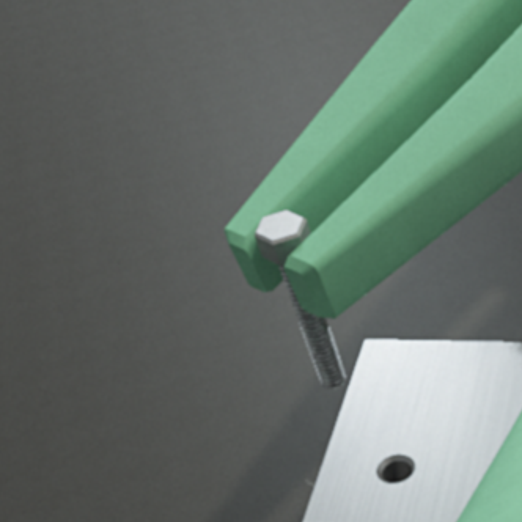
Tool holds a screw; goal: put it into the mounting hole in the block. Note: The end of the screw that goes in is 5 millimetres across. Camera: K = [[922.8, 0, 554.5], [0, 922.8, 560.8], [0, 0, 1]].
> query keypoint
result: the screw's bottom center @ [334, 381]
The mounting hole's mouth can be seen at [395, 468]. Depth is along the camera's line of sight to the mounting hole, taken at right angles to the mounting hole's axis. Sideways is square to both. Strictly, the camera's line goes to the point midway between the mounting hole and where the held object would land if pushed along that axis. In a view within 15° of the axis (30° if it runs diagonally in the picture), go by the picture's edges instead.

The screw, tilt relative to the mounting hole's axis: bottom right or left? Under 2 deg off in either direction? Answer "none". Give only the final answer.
none
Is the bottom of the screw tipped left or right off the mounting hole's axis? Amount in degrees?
left, 1 deg
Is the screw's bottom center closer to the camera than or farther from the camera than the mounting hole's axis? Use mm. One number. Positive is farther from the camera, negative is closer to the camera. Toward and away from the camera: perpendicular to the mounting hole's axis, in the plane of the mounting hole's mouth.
11.3
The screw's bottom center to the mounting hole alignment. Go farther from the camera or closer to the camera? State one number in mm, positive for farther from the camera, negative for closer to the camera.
-11.3
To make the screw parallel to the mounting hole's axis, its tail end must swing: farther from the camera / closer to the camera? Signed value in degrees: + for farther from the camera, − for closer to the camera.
1
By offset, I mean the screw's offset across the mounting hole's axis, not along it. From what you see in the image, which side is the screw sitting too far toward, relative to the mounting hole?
The left
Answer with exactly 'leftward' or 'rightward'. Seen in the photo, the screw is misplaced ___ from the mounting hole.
leftward
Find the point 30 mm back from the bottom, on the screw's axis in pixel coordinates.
[289, 252]
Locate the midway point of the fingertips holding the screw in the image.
[274, 280]
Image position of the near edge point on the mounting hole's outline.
[399, 479]
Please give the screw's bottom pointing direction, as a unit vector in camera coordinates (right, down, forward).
[0.06, 0.57, 0.82]
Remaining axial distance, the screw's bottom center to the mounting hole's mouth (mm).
17.0 mm
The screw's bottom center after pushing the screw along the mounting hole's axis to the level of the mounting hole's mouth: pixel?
[355, 441]
